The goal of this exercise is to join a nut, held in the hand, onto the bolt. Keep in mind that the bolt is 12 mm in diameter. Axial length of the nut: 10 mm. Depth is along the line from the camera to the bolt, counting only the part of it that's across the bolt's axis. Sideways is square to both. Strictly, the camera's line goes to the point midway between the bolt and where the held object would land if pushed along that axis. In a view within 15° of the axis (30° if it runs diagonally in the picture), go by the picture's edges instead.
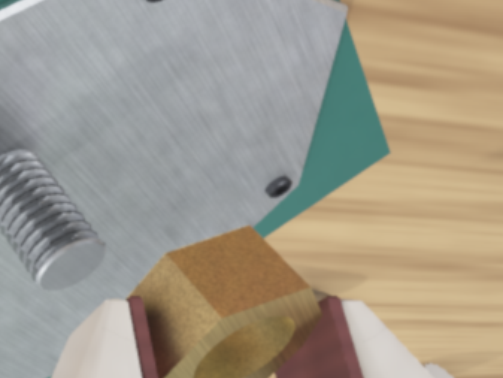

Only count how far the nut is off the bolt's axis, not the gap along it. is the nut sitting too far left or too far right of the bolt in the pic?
too far right
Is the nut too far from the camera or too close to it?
Too close to the camera, by 15.0 mm.
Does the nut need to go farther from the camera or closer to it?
Farther from the camera, by 15.0 mm.
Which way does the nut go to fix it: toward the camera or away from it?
Away from the camera, 15.0 mm.
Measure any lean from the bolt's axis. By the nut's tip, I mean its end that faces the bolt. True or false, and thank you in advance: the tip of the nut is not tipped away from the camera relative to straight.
False
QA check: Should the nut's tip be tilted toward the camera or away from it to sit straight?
The tip should be tilted 4° toward the camera.
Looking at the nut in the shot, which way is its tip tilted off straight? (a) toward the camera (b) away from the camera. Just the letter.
b
